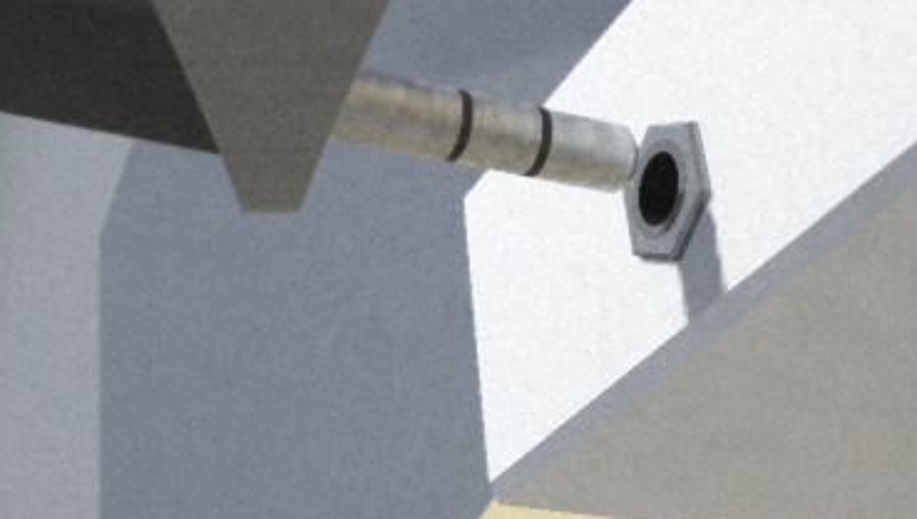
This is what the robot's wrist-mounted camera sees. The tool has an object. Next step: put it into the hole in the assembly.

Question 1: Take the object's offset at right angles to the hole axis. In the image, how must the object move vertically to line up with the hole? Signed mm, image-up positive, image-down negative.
-2 mm
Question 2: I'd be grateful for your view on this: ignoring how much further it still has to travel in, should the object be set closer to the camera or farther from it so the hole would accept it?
farther
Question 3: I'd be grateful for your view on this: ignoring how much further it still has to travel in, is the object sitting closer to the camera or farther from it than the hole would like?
closer
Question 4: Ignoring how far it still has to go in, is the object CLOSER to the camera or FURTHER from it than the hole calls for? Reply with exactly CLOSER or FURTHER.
CLOSER
